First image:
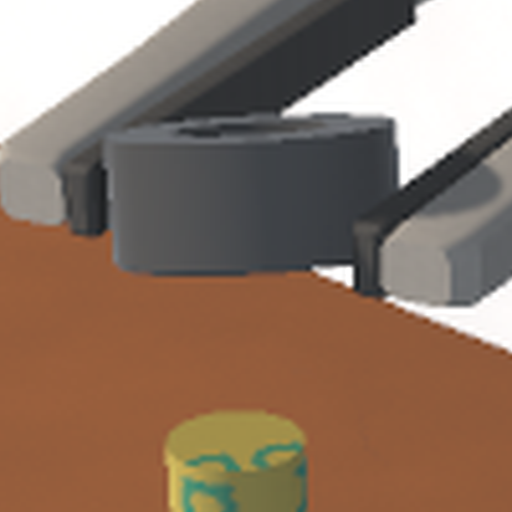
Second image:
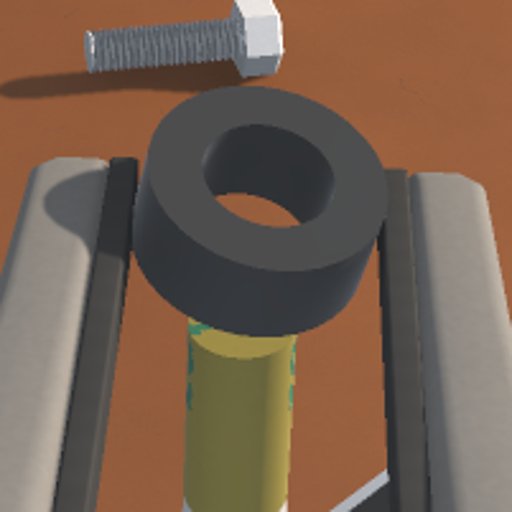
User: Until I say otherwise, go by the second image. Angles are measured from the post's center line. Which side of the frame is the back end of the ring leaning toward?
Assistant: Right
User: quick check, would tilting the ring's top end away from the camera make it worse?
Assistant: no
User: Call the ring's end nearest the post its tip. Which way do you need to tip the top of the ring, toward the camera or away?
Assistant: away
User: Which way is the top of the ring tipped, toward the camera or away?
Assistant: toward
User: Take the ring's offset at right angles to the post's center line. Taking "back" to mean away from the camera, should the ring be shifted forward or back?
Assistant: back
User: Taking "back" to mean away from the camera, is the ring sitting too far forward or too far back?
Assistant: too far forward
